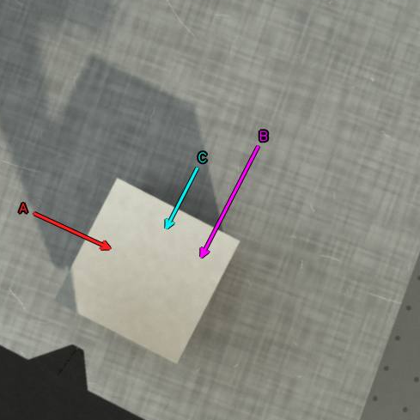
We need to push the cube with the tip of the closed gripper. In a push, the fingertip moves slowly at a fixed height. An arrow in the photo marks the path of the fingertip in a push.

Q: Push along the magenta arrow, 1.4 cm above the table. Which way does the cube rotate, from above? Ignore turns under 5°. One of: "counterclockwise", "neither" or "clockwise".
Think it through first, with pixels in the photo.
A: The push goes from (258, 146) to (201, 256).
In the photo, it goes mostly down.
The center of mass is at (148, 267).
The push's line passes right of the center of mass.
Pushing down, right of the center of mass, turns it clockwise.
Answer: clockwise
